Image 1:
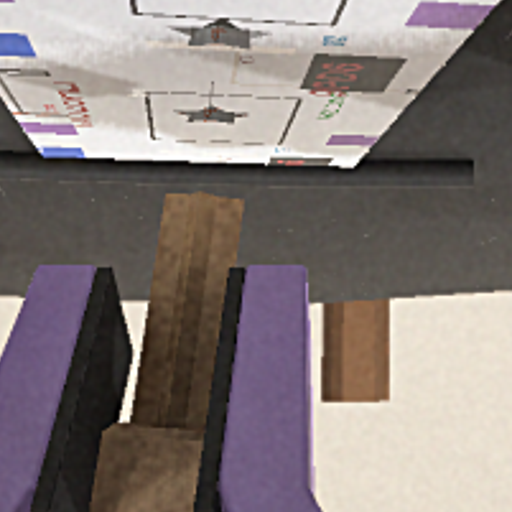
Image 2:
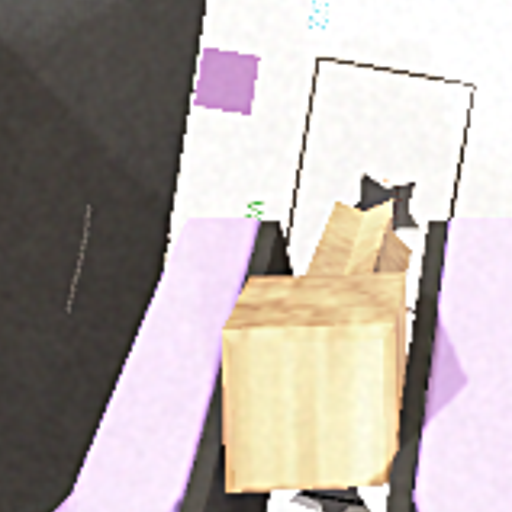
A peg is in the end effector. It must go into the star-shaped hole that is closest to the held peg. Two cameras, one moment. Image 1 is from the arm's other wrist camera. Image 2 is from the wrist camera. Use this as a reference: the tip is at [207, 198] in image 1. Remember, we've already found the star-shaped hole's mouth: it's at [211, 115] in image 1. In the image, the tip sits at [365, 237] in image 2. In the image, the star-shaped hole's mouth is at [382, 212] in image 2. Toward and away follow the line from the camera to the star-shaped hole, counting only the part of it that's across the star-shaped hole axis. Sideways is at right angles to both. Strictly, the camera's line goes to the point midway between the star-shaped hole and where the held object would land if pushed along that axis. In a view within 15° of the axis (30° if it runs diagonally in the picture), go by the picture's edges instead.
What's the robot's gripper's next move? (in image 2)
Swing the peg's tail end 5° left, pivoting on its tip. Twist it 10° clockwise, as seen from its tail end. Move the peg 1 mm away from the camera. Then slide it straight in.

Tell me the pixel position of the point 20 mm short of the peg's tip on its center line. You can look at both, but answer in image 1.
[185, 344]

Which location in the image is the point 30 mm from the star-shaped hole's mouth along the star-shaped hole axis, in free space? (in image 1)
[199, 330]

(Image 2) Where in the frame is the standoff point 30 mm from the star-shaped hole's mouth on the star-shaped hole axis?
[331, 299]

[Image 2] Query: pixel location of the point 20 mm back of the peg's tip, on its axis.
[344, 302]

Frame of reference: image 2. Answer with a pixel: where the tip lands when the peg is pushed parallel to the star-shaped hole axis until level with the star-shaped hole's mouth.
[383, 207]

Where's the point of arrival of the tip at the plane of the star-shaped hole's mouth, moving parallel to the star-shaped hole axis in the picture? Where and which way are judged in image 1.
[211, 116]
